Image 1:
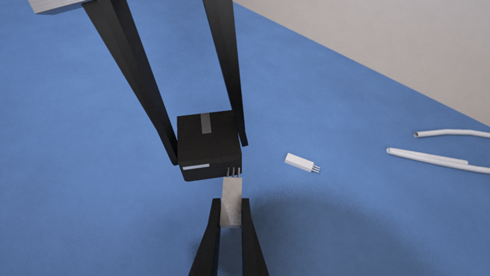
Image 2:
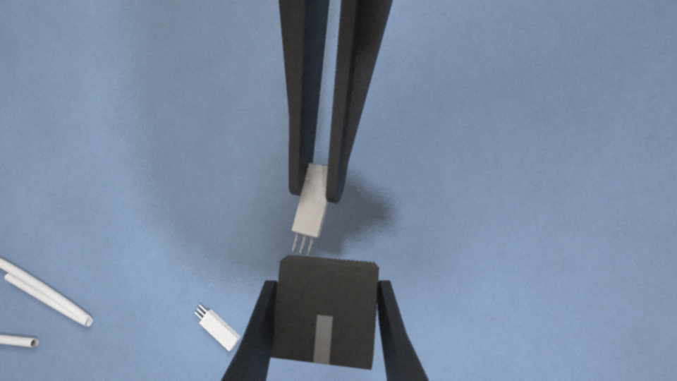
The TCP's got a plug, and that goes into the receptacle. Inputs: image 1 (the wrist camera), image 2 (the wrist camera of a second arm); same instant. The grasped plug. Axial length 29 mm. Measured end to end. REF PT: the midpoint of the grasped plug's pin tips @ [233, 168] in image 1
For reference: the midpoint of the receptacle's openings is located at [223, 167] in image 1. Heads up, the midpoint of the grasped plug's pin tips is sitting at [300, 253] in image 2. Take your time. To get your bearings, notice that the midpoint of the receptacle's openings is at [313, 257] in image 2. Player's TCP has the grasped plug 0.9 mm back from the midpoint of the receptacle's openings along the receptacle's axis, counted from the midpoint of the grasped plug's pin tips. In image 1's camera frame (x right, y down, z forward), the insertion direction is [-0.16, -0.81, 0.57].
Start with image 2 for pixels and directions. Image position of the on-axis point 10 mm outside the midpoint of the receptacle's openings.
[316, 225]
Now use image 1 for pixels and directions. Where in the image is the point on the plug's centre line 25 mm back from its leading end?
[230, 217]
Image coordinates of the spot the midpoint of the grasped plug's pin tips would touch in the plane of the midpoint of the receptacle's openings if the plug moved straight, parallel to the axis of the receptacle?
[233, 166]
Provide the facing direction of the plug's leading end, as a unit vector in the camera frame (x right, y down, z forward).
[0.02, -0.78, 0.62]
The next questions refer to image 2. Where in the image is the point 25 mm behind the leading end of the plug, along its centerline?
[320, 178]
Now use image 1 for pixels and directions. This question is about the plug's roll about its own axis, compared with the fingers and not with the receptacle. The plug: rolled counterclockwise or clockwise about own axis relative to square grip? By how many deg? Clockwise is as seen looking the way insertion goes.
Unclear from this view: probably between 24.0° clockwise and 12.0° counterclockwise. I'd look again from closer, or from another side.
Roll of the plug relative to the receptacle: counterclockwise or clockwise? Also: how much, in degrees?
Can't tell exactly from this view: probably between 26.0° clockwise and 10.0° counterclockwise. I'd look again from closer, or from another side.
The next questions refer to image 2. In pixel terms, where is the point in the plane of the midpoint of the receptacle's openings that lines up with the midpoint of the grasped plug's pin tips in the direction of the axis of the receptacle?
[300, 255]
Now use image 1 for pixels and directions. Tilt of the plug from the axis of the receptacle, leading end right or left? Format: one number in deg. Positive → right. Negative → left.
10.2
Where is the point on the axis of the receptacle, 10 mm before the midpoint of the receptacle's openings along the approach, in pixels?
[226, 185]
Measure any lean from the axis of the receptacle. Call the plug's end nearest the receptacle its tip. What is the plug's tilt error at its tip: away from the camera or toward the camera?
The tip is off by 3.4° away from the camera.
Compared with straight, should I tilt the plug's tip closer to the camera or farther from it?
Closer to the camera.
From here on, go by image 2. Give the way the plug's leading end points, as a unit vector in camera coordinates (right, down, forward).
[-0.25, 0.97, -0.07]
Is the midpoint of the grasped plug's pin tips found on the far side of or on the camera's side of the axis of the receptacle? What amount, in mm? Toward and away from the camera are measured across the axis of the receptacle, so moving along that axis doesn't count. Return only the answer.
far side, 1.4 mm
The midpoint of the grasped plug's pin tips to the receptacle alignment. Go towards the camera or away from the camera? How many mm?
towards, 1.4 mm
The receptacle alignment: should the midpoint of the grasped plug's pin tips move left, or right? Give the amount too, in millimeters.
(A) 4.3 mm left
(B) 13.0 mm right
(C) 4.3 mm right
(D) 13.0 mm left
C
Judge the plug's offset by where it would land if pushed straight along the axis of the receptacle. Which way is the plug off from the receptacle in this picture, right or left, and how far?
Left, 4.3 mm
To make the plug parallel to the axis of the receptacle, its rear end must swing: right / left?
left
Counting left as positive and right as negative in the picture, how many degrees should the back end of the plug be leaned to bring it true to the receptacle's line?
9.5°
